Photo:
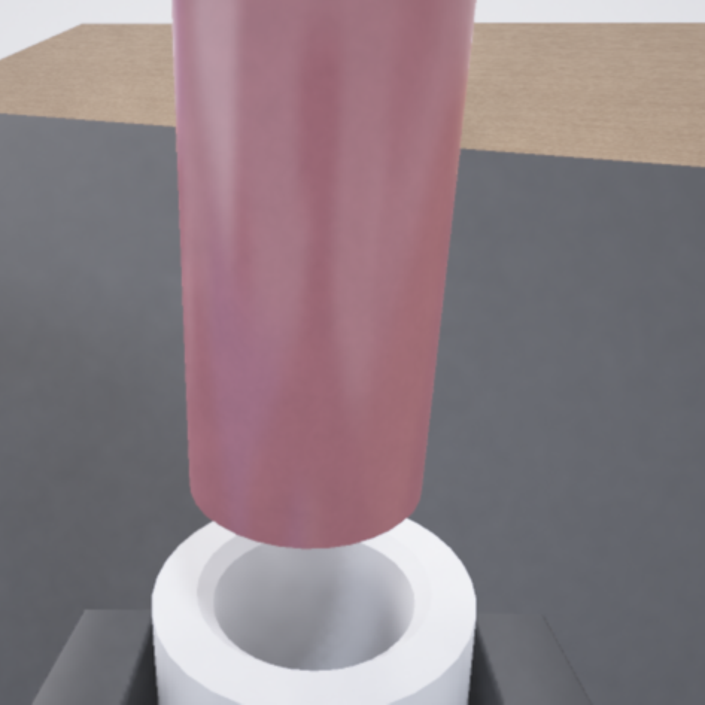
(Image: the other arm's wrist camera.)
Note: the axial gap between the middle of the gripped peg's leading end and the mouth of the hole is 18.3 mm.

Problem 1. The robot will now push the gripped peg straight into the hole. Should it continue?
No. Swing the gripped peg's tail end 4 deg away from the viewer, pivoting on its tip. Move the gripped peg 1.1 mm to the right and 5.5 mm away from the viewer. Then guide it straight in.

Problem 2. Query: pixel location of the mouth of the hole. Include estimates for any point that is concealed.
(314, 578)

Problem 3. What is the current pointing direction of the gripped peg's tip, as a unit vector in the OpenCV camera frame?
[-0.04, 0.94, 0.33]

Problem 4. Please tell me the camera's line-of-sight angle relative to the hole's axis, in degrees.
53

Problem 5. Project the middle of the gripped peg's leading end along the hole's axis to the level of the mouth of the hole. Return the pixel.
(305, 607)

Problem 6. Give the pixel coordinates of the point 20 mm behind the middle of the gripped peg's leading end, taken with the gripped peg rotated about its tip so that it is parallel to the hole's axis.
(307, 303)
